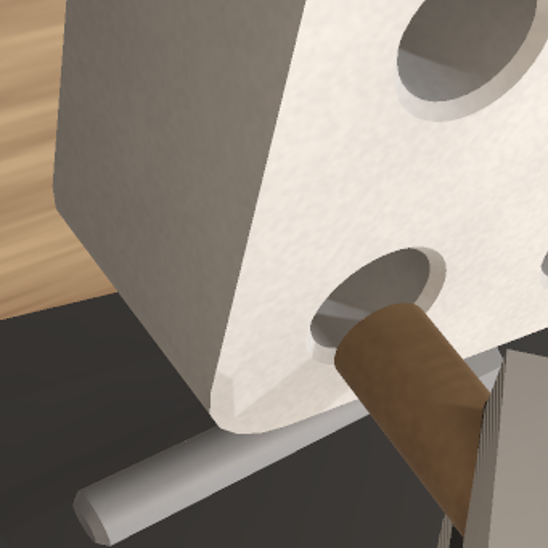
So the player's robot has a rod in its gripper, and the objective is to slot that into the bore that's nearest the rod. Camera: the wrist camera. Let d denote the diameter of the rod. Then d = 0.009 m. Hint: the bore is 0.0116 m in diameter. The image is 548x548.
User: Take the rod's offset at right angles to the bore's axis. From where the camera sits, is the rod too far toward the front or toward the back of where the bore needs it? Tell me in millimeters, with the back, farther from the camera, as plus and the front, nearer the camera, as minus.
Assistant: +4.1 mm

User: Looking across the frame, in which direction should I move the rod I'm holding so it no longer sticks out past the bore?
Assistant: To the right.

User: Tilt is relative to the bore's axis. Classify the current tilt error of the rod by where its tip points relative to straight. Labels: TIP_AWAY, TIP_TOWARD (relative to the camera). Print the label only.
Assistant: TIP_AWAY

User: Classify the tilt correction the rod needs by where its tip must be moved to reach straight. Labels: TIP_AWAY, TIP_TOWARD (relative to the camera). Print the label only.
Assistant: TIP_TOWARD
